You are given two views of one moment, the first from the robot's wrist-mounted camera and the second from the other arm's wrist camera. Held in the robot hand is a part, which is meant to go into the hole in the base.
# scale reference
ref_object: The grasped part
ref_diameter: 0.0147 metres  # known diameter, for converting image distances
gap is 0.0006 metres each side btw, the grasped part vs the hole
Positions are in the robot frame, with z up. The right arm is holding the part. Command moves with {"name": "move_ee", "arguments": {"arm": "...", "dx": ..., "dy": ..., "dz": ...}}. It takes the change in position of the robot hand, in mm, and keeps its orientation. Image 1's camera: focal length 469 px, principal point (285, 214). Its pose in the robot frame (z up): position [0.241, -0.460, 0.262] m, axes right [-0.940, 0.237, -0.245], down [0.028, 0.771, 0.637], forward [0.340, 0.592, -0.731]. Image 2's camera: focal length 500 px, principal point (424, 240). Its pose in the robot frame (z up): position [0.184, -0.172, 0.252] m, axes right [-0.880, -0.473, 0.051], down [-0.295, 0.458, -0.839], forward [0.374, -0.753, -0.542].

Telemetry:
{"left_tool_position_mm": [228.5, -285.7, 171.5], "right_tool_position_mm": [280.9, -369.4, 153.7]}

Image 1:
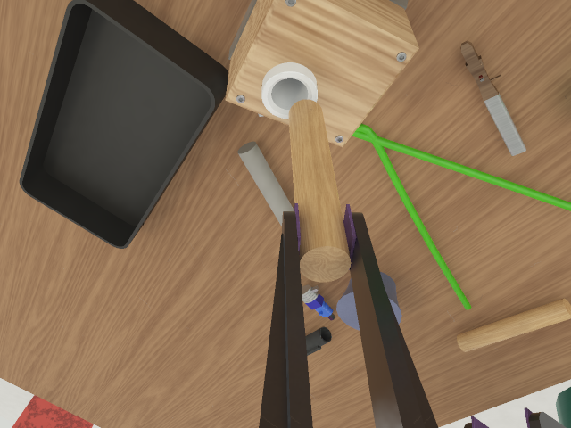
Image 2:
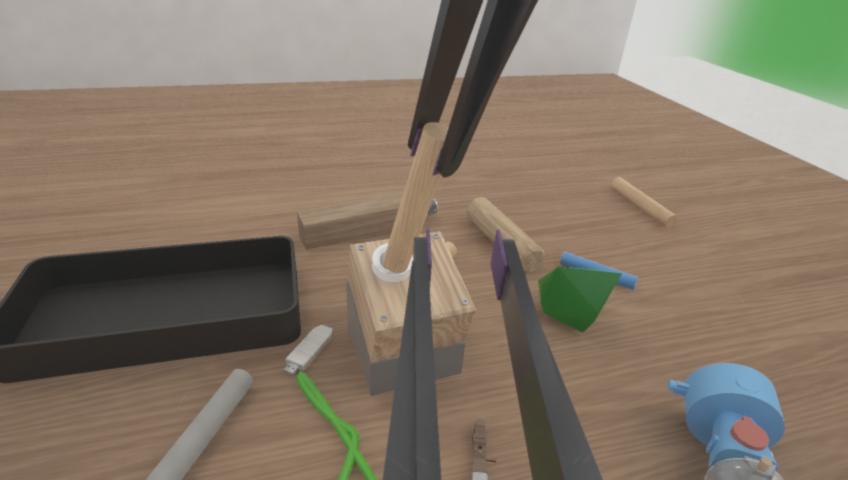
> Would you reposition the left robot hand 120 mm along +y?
{"name": "move_ee", "arguments": {"arm": "left", "dx": 0.0, "dy": 120.0, "dz": 0.0}}
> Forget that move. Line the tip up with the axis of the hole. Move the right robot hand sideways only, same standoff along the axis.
{"name": "move_ee", "arguments": {"arm": "right", "dx": 5.0, "dy": -6.4, "dz": 2.4}}
